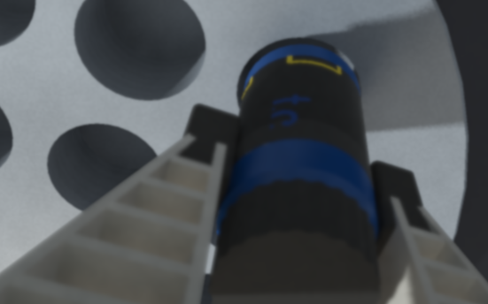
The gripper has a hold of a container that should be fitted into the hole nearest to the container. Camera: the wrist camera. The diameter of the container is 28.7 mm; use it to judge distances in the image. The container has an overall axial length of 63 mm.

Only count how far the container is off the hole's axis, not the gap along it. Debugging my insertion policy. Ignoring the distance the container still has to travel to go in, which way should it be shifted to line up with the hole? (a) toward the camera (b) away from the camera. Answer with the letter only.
b
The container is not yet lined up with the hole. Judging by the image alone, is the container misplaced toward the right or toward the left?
Toward the right
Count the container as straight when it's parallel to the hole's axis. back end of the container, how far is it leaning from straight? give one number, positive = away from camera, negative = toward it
+3°
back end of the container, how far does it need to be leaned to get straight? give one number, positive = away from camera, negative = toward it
-3°
